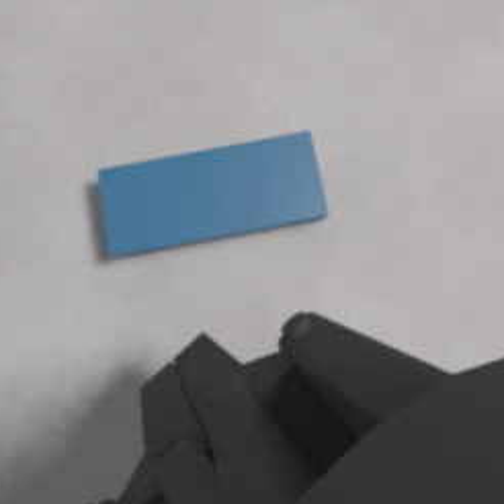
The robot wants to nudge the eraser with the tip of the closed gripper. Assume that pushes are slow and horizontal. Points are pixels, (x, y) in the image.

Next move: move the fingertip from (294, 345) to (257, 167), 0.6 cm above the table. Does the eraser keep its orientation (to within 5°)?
No
